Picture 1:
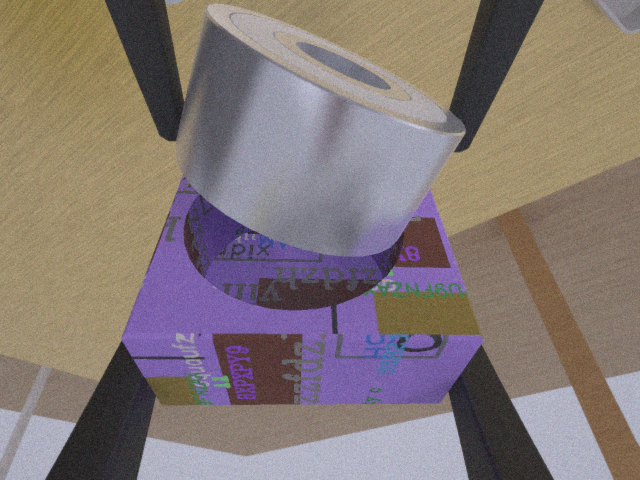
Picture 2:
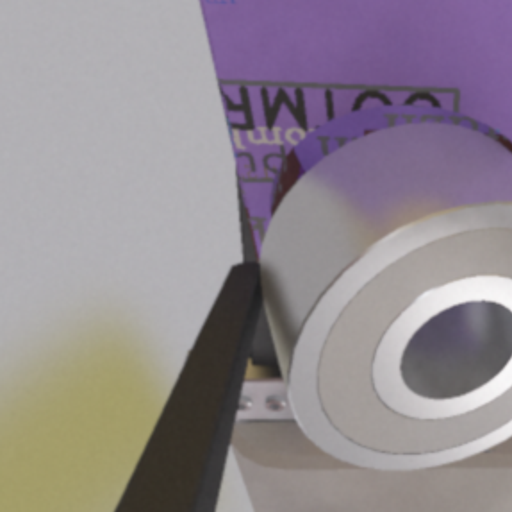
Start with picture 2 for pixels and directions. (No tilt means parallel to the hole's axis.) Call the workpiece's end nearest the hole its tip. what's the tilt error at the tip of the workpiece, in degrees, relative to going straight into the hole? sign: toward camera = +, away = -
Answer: -11.4°
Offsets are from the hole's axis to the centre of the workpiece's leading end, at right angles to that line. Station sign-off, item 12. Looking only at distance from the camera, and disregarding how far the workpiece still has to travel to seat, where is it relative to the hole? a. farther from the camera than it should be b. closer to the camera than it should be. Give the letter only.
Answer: b
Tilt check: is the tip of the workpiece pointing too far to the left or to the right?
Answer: left
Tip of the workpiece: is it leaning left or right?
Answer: Left.
